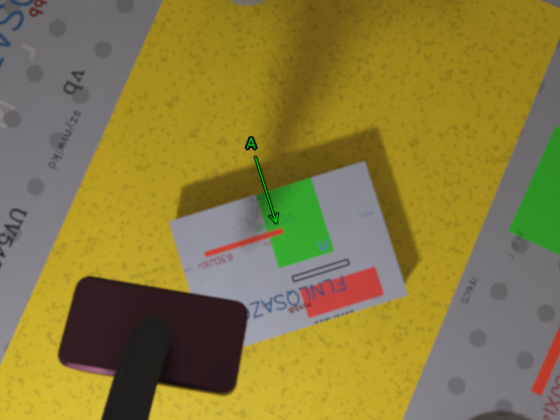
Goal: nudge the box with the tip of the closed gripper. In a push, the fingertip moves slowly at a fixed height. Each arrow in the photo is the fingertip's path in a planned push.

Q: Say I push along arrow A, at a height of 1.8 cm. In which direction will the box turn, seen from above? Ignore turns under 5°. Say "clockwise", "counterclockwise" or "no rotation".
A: no rotation
